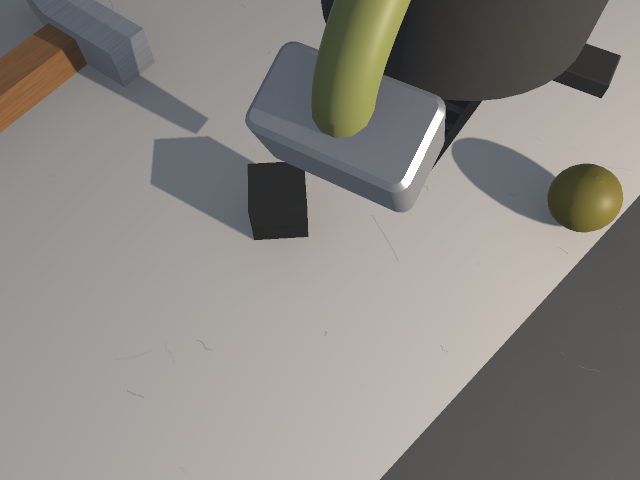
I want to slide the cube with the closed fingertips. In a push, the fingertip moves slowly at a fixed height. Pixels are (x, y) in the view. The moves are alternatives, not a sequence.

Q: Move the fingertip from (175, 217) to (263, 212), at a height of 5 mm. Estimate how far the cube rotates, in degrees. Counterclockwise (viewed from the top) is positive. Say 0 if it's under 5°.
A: 0

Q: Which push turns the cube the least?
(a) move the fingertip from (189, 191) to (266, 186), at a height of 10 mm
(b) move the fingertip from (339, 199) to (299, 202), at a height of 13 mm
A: (b)

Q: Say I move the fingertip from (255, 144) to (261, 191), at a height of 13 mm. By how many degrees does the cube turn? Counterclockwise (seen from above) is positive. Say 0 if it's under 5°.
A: 24

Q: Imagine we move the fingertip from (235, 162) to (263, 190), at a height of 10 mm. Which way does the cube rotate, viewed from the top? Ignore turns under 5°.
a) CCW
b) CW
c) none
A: a

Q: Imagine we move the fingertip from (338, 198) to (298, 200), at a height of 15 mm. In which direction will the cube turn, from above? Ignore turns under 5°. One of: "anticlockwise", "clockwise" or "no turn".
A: no turn

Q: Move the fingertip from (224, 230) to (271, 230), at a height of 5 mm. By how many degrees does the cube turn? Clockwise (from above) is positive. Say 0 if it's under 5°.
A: -46

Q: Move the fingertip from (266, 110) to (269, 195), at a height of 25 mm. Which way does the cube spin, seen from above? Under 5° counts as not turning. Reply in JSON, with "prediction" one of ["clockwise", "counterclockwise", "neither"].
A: {"prediction": "counterclockwise"}

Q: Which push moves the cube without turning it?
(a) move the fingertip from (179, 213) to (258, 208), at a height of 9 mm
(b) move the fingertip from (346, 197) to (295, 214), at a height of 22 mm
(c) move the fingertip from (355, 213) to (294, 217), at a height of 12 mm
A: (a)
